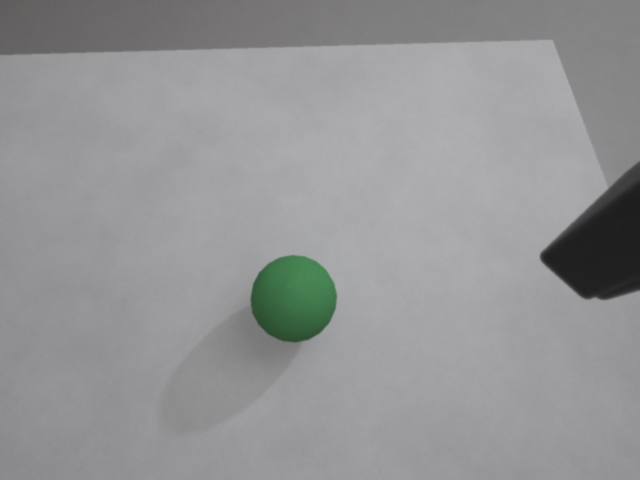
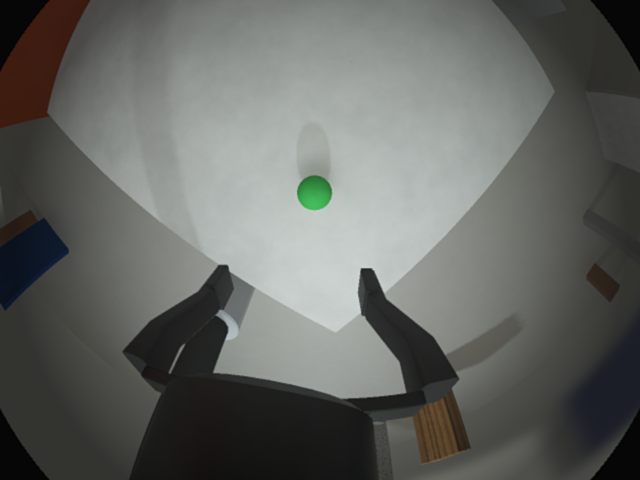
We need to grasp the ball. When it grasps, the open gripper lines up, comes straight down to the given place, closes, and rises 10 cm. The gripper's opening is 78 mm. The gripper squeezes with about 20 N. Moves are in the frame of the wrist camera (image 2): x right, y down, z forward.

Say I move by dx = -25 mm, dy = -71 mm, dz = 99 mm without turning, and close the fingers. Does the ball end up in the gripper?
No.

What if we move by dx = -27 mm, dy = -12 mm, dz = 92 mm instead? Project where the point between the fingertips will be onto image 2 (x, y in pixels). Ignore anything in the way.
[277, 251]

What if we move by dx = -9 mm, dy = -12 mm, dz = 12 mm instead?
[281, 258]

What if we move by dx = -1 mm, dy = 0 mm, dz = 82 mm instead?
[302, 264]

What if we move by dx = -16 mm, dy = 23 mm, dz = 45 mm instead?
[280, 297]

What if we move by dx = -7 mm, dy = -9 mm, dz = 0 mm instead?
[280, 265]

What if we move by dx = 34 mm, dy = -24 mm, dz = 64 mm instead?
[340, 239]

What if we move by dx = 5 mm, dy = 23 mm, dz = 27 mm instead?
[304, 304]

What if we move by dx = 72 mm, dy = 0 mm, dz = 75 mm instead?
[379, 265]
